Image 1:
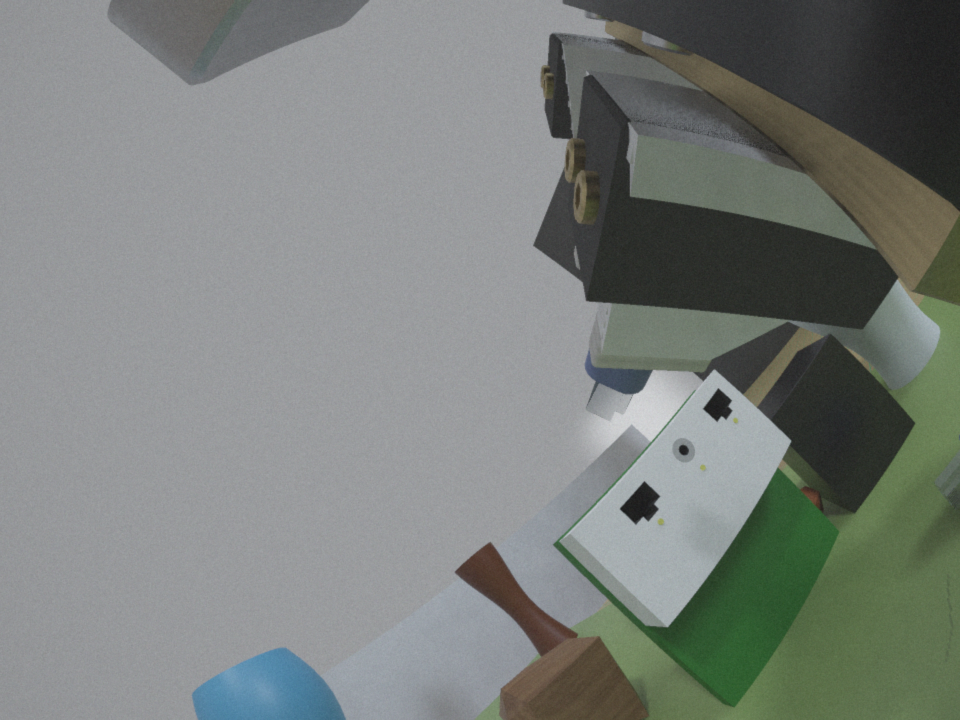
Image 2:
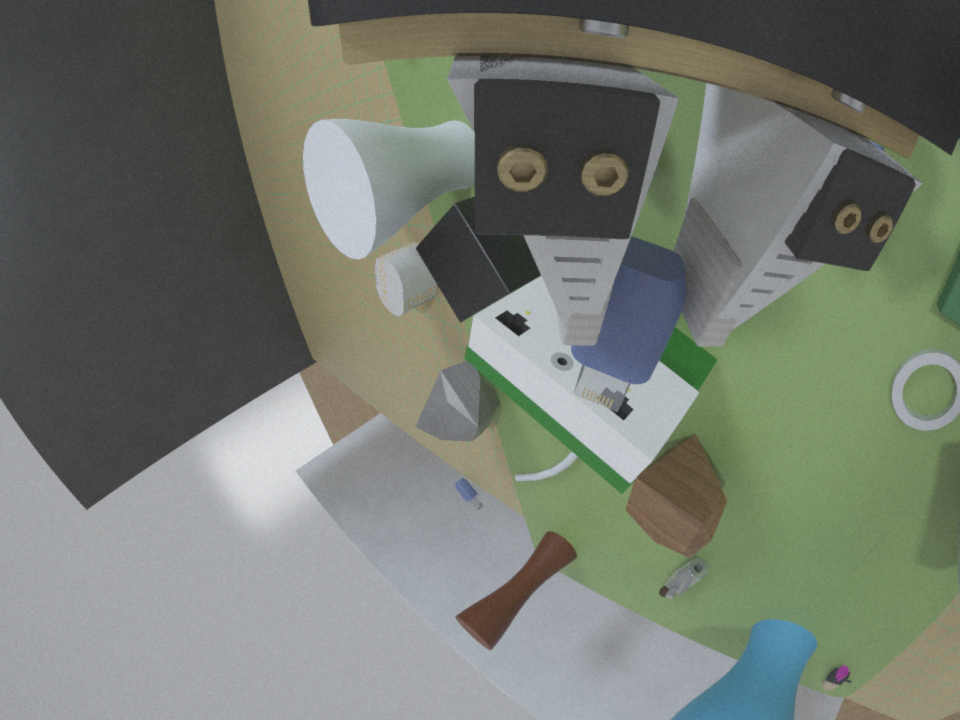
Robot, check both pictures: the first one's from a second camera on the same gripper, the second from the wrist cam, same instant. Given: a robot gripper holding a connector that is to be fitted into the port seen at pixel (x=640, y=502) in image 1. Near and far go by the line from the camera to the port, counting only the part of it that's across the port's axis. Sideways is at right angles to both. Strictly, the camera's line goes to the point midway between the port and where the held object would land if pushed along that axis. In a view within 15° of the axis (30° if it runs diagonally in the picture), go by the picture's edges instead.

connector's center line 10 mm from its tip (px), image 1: [616, 373]
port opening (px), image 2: [615, 403]
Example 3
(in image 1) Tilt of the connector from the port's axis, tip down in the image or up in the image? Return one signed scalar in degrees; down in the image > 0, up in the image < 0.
7
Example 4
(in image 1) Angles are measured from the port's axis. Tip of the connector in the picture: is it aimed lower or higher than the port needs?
lower
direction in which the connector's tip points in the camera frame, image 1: [0.00, 0.64, 0.77]
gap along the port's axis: 2.77 cm
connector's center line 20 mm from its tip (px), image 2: [619, 337]
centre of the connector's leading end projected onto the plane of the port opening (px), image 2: [566, 448]
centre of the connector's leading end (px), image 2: [599, 393]
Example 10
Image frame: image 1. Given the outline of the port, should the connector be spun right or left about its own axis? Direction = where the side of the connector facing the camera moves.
left
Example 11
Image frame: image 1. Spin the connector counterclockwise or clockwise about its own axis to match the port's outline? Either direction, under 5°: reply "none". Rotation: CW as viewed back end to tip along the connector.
clockwise
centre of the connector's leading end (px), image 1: [606, 398]
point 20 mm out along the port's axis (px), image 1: [667, 483]
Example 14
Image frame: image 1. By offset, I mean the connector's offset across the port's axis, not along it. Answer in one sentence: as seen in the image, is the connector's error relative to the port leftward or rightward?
Its error is leftward.
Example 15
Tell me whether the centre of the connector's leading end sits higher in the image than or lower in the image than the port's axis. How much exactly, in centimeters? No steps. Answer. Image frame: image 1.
2.02 cm higher
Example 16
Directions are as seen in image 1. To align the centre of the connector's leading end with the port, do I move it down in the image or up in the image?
down
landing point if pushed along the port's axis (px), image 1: [581, 440]
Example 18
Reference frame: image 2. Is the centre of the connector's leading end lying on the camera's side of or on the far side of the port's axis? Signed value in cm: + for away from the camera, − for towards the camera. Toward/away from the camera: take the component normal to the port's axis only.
-2.53
